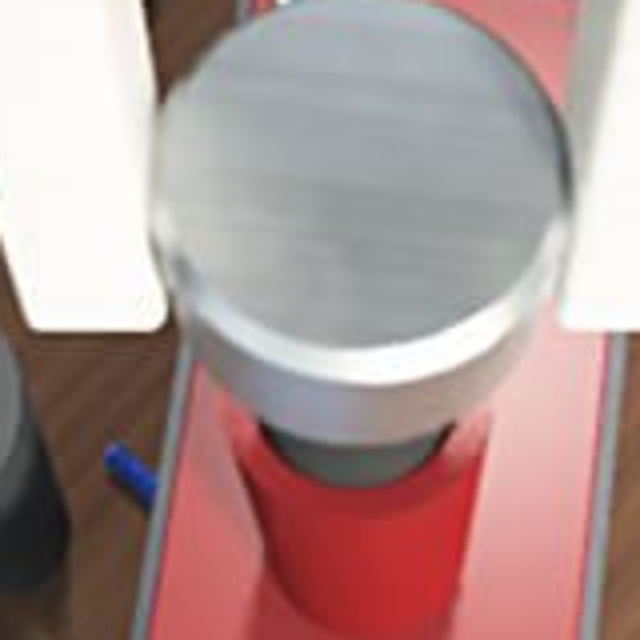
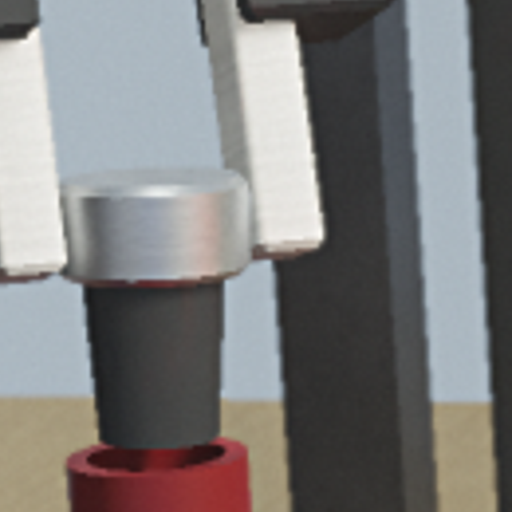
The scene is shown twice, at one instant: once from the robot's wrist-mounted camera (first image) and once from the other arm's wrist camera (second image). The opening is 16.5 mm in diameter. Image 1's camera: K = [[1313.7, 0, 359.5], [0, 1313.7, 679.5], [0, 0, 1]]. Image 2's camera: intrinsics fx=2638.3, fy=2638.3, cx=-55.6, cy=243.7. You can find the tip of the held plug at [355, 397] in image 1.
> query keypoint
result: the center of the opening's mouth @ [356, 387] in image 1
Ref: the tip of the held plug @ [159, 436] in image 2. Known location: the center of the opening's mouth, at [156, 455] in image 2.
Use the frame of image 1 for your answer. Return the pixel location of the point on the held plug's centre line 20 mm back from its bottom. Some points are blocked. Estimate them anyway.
[358, 265]

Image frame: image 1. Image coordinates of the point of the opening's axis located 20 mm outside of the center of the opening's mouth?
[347, 256]

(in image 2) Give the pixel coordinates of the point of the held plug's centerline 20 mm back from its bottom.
[152, 265]

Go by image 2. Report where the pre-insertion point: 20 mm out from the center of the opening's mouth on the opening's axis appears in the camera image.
[142, 286]

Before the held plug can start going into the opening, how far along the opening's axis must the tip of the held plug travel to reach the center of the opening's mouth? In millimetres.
3 mm

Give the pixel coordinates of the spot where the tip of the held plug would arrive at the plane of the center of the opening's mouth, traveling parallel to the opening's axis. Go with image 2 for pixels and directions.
[160, 458]

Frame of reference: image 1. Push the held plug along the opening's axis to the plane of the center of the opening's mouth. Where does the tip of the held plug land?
[356, 410]

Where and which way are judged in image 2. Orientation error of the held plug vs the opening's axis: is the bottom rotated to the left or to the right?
Left

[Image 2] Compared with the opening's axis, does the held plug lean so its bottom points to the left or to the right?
Left

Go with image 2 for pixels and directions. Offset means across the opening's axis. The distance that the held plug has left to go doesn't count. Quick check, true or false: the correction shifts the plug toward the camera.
False
